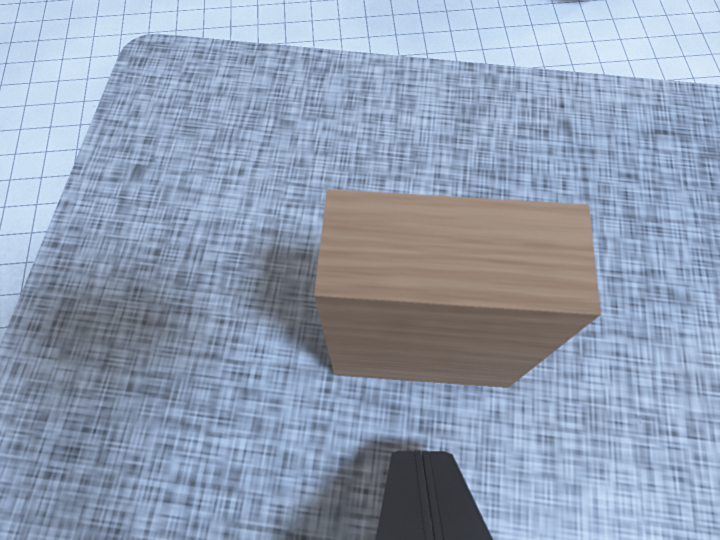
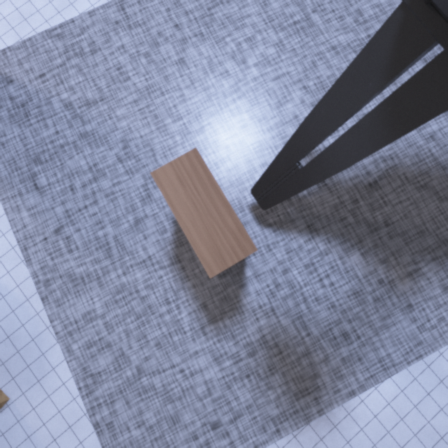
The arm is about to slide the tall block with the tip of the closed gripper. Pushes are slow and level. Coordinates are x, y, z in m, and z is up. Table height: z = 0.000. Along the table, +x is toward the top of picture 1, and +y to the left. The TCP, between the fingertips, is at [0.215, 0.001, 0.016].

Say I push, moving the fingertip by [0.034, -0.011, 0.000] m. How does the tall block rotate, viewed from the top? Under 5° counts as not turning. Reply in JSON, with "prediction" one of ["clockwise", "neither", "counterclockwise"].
{"prediction": "counterclockwise"}
